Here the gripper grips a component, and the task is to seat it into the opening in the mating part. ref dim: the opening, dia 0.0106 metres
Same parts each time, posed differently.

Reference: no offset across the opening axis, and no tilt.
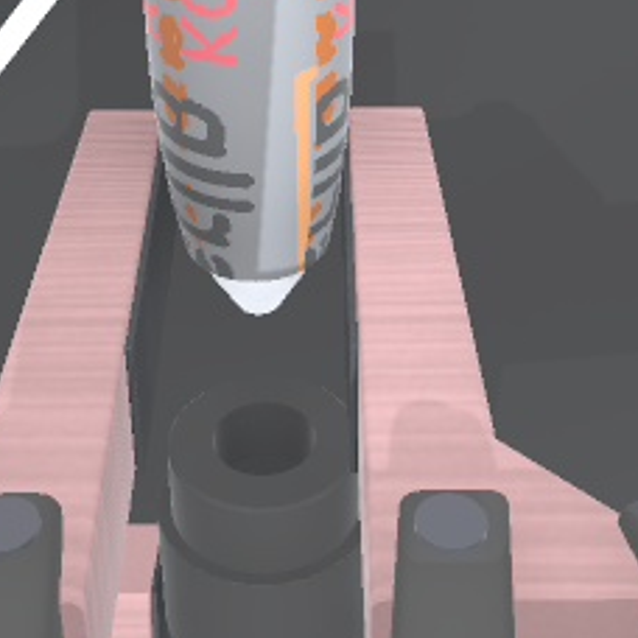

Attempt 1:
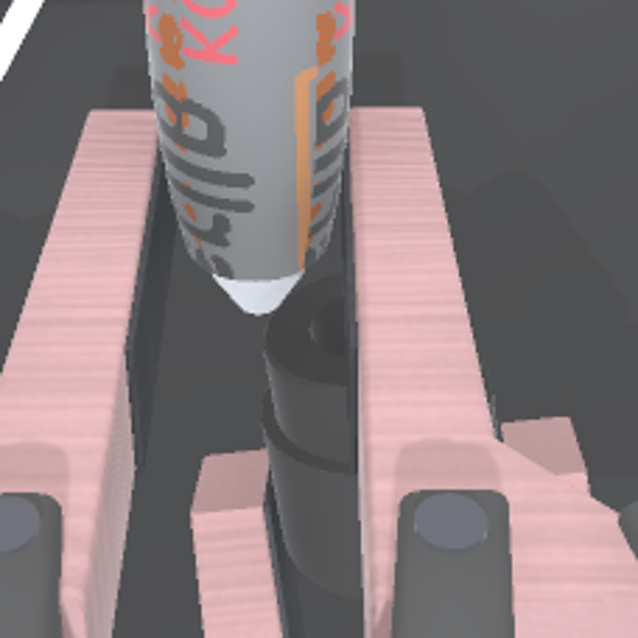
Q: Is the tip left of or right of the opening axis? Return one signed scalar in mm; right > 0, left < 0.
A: -9.7

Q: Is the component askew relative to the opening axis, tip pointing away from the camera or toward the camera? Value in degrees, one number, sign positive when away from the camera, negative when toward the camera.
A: +5.1

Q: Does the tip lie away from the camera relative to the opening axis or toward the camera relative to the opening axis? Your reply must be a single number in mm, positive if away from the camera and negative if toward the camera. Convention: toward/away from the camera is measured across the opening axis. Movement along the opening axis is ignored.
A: +3.4

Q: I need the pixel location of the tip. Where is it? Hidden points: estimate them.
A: (259, 301)

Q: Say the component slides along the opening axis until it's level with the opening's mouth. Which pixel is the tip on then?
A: (262, 320)
